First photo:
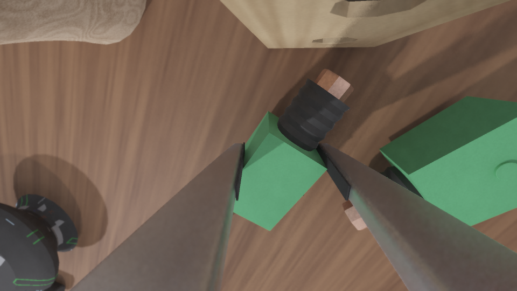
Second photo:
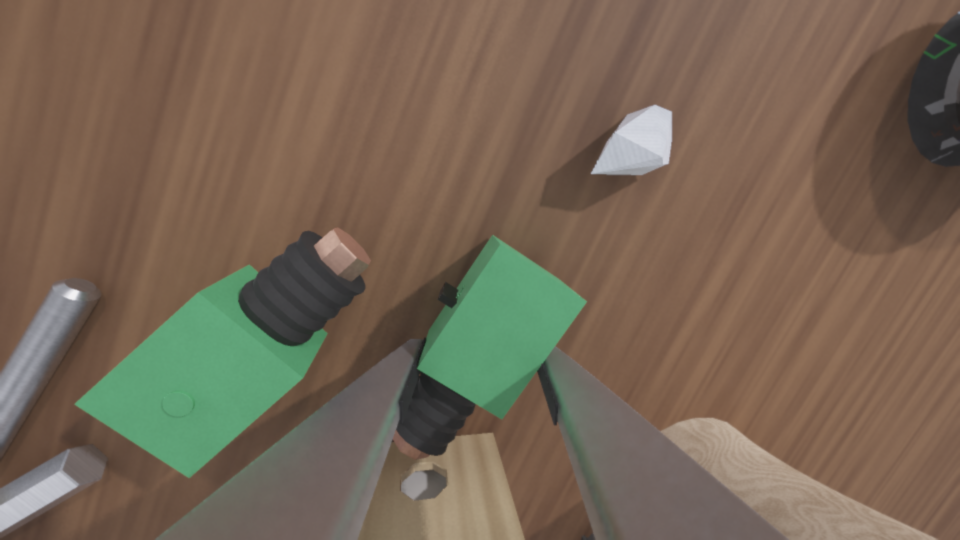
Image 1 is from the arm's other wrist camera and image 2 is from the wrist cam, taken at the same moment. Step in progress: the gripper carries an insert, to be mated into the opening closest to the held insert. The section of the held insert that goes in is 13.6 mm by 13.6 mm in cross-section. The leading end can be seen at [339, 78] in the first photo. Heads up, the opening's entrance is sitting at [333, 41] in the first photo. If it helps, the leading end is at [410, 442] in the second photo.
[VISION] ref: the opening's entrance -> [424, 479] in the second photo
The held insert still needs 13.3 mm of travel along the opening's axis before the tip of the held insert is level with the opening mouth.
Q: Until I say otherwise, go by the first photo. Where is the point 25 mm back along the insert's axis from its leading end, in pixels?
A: [300, 127]
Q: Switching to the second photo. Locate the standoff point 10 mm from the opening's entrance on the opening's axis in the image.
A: [423, 454]
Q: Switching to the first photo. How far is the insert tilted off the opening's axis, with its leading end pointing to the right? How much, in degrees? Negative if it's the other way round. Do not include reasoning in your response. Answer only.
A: +32
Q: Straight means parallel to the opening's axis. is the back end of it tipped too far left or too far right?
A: left
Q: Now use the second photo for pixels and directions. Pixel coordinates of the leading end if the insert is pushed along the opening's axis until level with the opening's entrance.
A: [411, 477]
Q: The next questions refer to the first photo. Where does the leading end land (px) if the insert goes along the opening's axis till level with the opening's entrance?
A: [344, 41]
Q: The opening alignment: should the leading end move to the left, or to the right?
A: Left
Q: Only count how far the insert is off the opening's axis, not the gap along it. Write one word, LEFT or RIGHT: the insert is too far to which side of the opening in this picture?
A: RIGHT
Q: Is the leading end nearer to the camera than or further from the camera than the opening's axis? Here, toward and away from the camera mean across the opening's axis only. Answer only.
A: Further
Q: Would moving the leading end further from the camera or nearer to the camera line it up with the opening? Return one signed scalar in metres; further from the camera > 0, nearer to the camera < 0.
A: -0.0024
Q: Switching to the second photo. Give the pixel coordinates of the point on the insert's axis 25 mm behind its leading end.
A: [452, 381]
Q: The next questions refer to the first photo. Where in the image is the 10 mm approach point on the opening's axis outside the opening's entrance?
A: [330, 69]
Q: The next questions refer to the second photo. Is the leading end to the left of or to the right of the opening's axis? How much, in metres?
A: 0.0041 m left
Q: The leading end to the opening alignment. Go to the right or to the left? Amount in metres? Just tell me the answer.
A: 0.0041 m right
